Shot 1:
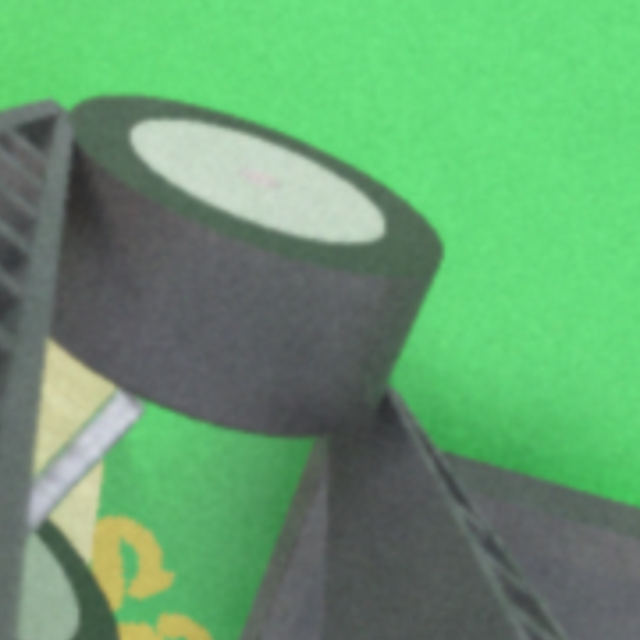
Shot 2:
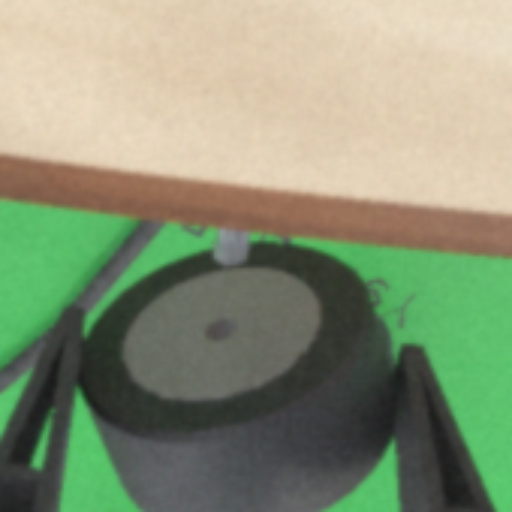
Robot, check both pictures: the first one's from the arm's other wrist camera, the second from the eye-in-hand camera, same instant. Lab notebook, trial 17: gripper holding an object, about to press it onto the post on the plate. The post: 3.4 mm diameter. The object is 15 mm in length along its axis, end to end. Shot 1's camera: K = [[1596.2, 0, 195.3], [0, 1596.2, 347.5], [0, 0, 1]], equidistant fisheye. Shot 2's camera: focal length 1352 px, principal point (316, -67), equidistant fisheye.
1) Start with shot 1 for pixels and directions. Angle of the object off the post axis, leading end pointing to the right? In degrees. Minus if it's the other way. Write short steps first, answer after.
Leading end at (197, 336)
10 mm back along its center line: (238, 231)
If it were straight, that would be at (277, 251)
The difference has a component of 42.1 px to the left
At about 12.23 px/mm, that's 42.1 / 12.23 = 3.4 mm
Its tail end leans asin(3.4 / 10) = 20° that way, so its leading end points to the right
Answer: 20
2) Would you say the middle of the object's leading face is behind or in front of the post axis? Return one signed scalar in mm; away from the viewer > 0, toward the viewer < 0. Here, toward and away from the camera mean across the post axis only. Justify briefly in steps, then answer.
Shot 1: leading end at (197, 336), post at (137, 393)
Shot 2: leading end at (220, 329), post at (229, 257)
Let g be the gap along the axis, d the offset away from shot 1's camera, and s the offset to the right in shot 1
s ≈ 0.4 mm
In shot 1 it looks 6.9 mm out along the axis: 0.95 g + 0.31 d = 6.9
In shot 2 it looks 7.7 mm out along the axis: 0.77 g - 0.61 d + 0.2 s = 7.7
Solving: g = 8.0 mm, d = -2.4 mm
Answer: -2.4
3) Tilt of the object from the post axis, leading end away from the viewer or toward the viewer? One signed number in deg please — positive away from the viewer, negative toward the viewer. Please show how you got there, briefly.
If it were straight, the object would be seen about 75° from end-on
It's seen about 67° from end-on
Its tail end leans 75 - 67 = 8° toward the viewer, so its leading end points away from the viewer
Answer: 8
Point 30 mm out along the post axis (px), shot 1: (375, 140)
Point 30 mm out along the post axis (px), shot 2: (197, 449)
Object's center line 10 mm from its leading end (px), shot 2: (244, 397)
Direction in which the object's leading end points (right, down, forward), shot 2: [-0.22, -0.90, -0.38]
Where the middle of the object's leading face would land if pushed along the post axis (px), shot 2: (230, 272)
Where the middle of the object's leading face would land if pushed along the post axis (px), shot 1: (134, 403)
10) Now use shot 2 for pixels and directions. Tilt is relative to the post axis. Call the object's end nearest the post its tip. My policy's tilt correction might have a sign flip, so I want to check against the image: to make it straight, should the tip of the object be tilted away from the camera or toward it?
The tip should be tilted toward the camera.
